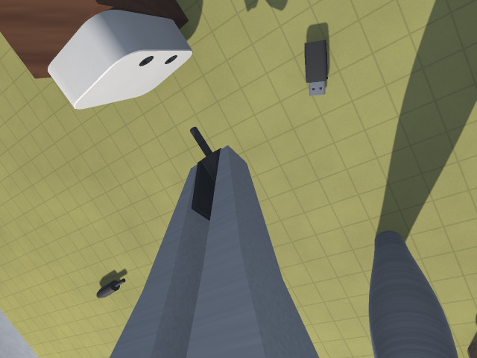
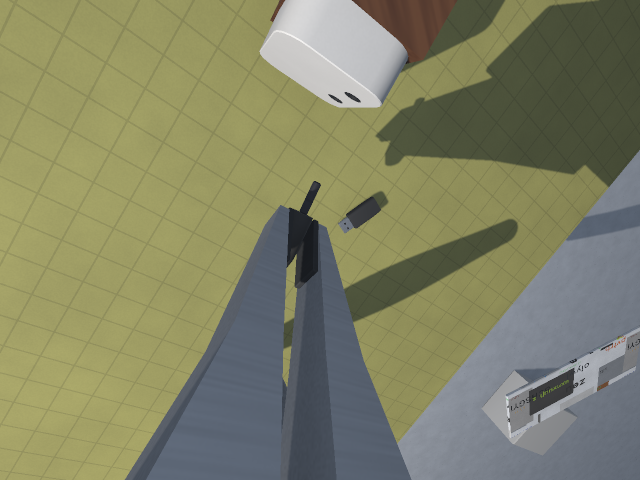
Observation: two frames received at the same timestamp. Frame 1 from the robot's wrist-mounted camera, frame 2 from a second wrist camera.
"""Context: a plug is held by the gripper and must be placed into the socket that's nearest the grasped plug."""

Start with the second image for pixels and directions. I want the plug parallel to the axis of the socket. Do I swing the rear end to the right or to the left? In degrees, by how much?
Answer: Left, 3.6°

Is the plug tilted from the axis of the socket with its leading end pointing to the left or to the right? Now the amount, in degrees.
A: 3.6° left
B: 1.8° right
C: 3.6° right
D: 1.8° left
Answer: A

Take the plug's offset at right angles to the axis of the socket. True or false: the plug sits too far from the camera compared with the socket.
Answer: False

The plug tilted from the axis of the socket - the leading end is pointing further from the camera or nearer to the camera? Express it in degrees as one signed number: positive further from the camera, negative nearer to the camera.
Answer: 5.0

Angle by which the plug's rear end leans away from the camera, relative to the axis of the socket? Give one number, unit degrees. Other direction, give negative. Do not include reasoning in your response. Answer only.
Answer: -5.0

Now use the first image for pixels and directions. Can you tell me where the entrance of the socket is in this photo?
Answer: [146, 61]

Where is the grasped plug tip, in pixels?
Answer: [192, 128]

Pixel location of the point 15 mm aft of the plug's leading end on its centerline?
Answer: [210, 156]

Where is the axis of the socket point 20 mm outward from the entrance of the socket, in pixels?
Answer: [172, 100]

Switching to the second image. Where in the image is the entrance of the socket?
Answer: [352, 97]

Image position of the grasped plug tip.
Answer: [317, 182]

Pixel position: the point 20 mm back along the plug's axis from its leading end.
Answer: [296, 226]

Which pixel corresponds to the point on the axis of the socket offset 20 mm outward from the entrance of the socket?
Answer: [327, 143]

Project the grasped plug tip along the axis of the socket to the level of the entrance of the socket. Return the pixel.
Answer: [362, 101]

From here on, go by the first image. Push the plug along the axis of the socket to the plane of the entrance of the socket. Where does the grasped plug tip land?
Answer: [145, 57]
